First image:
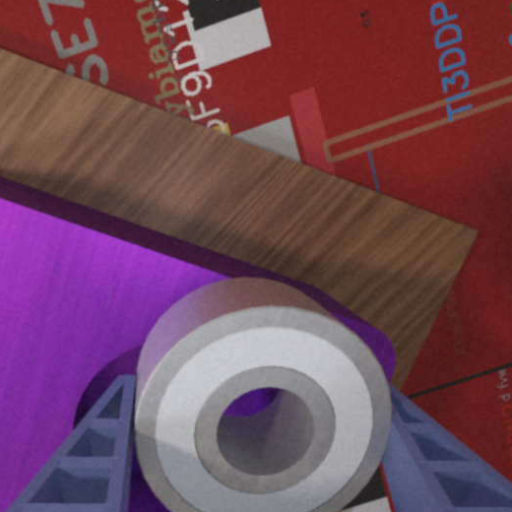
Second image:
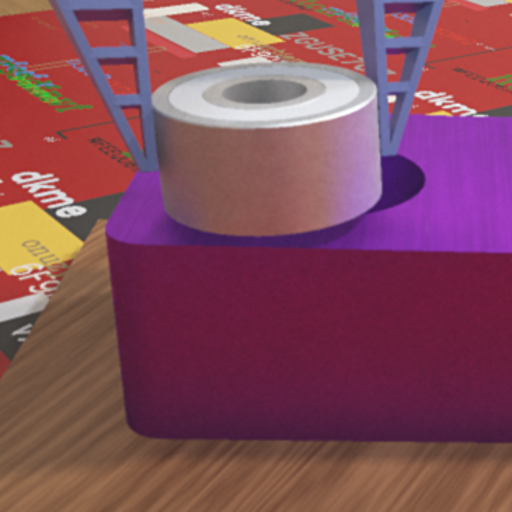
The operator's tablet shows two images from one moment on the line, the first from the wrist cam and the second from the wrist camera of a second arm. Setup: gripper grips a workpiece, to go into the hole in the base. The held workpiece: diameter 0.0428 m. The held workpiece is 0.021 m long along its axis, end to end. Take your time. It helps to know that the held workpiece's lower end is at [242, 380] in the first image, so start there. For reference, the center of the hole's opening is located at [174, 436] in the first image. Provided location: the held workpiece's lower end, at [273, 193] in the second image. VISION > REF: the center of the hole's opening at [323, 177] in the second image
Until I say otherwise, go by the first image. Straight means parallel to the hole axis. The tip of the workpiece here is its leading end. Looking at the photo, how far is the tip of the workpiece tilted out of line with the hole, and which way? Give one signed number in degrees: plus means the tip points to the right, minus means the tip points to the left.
-2°
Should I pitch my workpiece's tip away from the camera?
Yes.
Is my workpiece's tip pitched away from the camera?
No.
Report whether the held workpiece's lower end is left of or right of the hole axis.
Right
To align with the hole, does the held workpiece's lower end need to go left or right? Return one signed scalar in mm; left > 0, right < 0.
16.0
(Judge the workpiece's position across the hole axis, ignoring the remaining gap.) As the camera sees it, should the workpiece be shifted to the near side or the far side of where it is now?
the far side
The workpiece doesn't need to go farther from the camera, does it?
Yes, it does.
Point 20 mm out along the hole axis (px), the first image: [176, 490]
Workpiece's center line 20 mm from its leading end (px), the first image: [264, 429]
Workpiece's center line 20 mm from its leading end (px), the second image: [265, 96]
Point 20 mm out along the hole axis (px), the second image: [321, 86]
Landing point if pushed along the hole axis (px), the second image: [274, 208]
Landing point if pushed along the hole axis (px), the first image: [240, 375]
